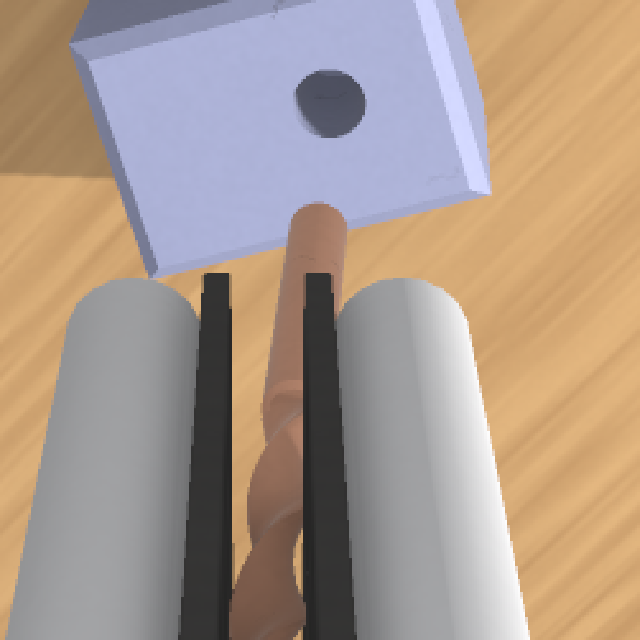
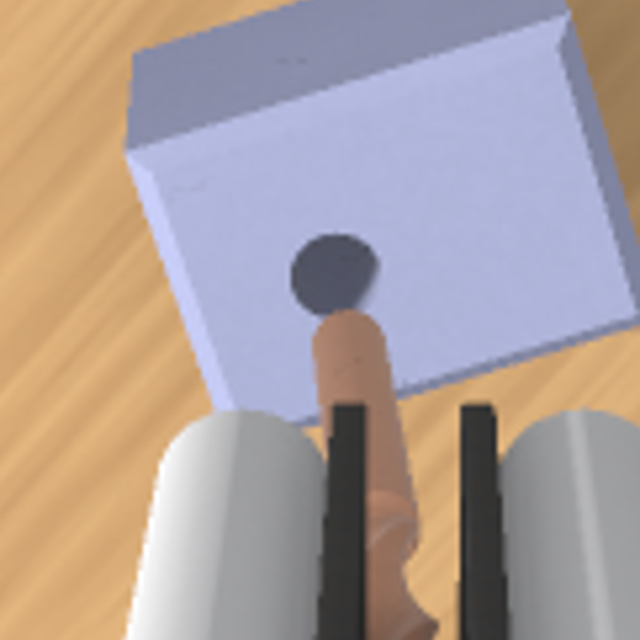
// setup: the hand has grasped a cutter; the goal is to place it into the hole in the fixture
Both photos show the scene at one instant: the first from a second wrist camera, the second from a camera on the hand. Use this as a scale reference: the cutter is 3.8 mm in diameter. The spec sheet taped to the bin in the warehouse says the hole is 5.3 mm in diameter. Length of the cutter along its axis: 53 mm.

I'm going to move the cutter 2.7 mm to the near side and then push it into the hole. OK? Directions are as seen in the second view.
No. That move goes the wrong way. Swing the cutter's tail end 2° to the far side, pivoting on its leading end. Shift the cutter 2.7 mm to the far side. Then slide it straight in.
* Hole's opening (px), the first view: [329, 103]
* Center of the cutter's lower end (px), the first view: [318, 226]
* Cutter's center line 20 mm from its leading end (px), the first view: [299, 379]
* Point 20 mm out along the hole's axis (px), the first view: [316, 213]
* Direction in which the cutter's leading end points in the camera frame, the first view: [0.08, -0.34, 0.94]
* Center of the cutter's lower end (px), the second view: [348, 342]
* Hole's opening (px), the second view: [335, 276]
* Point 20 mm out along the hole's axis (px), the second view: [352, 423]
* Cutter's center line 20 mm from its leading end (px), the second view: [372, 500]
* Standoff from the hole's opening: 16.0 mm
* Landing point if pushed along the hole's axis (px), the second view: [335, 232]
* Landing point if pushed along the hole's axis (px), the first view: [328, 138]

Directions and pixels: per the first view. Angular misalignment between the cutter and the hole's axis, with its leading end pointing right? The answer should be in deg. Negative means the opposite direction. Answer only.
0
